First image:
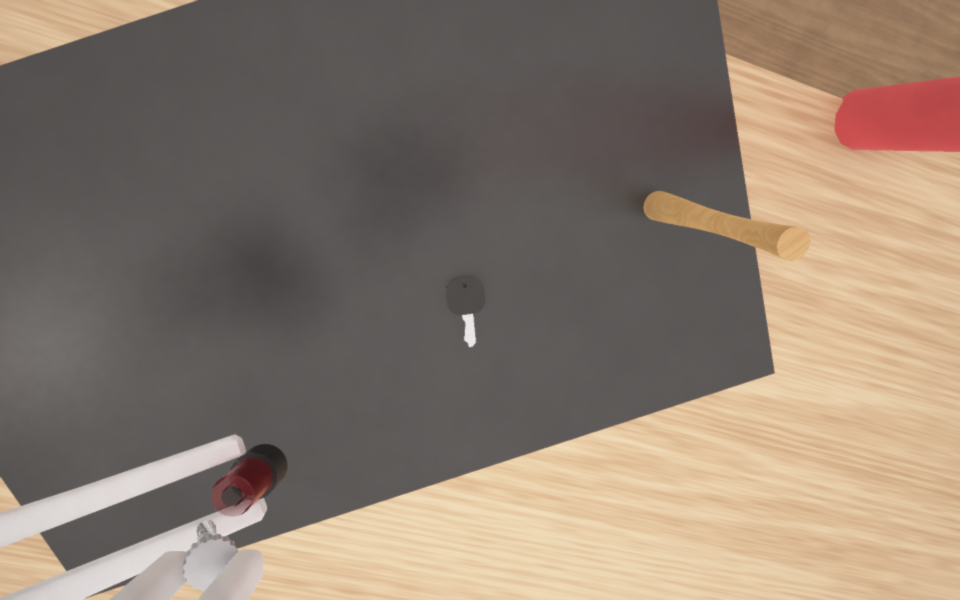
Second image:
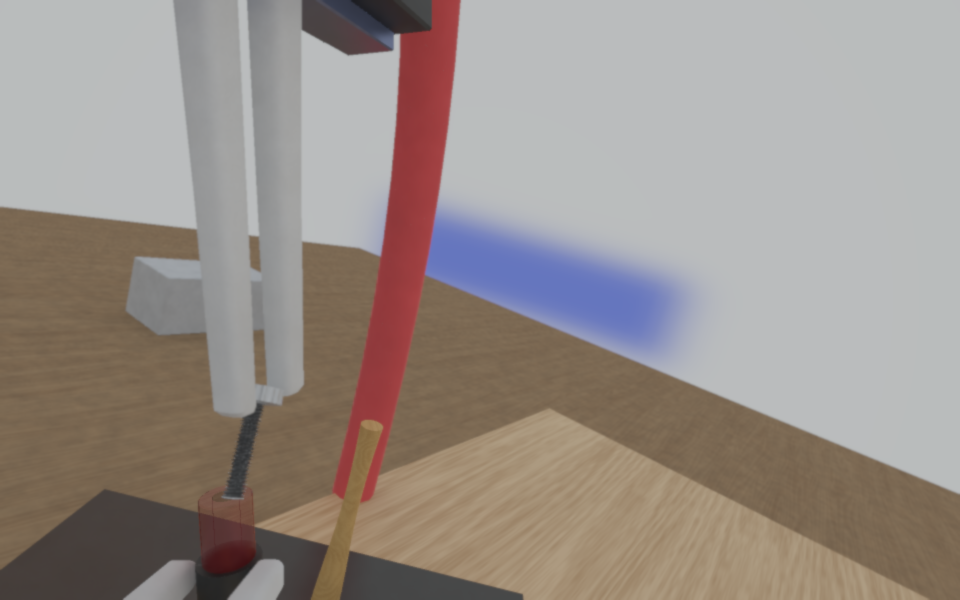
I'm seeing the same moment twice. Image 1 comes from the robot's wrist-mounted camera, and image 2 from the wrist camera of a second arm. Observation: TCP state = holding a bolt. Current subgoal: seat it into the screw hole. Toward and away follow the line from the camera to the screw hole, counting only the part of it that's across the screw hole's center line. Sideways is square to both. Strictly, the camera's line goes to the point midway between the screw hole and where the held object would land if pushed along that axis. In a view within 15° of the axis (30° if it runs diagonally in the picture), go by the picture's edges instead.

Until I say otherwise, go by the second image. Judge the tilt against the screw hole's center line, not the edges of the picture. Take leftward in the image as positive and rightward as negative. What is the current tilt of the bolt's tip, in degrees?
16°

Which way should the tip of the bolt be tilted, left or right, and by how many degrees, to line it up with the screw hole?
Right, 16 degrees

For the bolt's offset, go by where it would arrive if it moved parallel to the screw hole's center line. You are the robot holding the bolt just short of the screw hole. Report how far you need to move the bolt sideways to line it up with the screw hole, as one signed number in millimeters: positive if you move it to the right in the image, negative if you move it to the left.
-1.5 mm

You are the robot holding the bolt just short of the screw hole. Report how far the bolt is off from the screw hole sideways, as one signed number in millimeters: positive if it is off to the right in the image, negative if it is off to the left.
+1.5 mm

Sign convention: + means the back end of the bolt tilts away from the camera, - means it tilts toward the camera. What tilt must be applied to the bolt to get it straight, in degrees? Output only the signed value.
-22

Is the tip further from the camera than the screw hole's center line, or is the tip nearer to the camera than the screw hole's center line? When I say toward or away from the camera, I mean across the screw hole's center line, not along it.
nearer

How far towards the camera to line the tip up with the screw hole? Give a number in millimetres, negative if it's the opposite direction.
-9.4
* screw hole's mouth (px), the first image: [231, 496]
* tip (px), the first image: [206, 528]
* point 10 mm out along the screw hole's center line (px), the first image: [216, 510]
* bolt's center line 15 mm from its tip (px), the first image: [209, 548]
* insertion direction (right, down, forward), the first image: [-0.05, -0.02, 1.00]
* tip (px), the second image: [232, 498]
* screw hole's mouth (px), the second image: [225, 495]
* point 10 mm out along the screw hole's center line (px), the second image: [223, 456]
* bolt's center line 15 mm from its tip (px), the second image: [248, 431]
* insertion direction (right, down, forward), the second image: [-0.01, 0.99, 0.14]
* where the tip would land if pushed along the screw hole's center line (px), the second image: [233, 512]
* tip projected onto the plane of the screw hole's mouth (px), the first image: [211, 523]
